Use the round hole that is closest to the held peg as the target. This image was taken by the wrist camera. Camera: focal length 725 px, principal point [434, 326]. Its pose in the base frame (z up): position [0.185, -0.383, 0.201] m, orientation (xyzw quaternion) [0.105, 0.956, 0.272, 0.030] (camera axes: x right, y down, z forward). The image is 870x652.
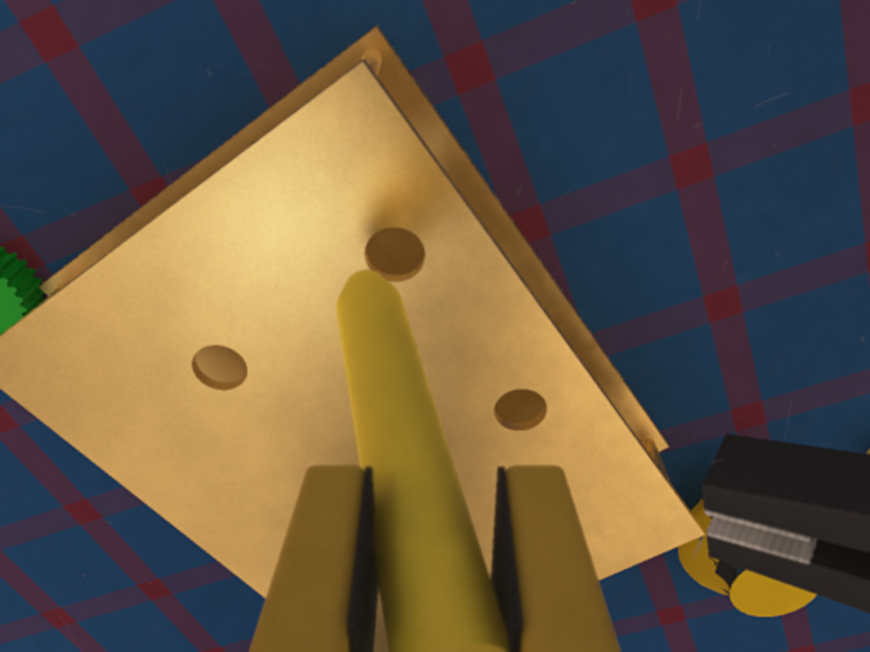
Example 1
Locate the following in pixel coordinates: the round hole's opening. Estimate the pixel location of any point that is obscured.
[394, 255]
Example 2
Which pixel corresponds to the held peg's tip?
[365, 288]
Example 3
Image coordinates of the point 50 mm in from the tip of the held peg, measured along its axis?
[398, 429]
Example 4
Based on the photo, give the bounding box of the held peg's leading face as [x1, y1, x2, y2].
[344, 269, 385, 305]
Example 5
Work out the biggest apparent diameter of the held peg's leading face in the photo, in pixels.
41 px
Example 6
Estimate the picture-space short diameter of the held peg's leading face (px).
36 px
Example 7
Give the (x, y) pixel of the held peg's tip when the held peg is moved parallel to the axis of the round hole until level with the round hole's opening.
[370, 258]
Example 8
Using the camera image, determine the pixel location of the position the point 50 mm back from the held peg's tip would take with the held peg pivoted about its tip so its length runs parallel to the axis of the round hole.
[340, 433]
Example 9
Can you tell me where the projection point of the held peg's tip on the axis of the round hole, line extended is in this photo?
[391, 284]
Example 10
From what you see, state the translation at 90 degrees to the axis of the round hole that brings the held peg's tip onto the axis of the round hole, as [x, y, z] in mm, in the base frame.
[-6.0, 0.5, 0.0]
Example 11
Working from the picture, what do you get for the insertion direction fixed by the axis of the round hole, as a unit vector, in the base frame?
[0.00, 0.00, -1.00]
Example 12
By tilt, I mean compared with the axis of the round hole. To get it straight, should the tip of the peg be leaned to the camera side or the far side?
Lean it 2° to the camera side.
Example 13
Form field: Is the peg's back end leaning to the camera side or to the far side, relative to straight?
The back end leans 2° to the camera side.
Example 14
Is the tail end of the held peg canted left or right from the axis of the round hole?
Right
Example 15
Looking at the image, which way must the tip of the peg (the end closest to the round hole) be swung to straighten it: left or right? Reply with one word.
right
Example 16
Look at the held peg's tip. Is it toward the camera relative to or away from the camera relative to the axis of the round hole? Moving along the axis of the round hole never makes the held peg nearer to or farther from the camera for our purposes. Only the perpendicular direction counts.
Away
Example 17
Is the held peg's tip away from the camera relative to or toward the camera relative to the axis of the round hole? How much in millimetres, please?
Away, 2 mm
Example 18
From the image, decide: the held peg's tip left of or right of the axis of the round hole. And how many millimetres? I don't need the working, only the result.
Left, 6 mm
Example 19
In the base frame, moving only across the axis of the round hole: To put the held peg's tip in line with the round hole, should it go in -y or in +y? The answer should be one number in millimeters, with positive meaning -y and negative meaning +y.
-1
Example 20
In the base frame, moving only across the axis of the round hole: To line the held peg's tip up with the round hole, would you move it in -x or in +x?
-x
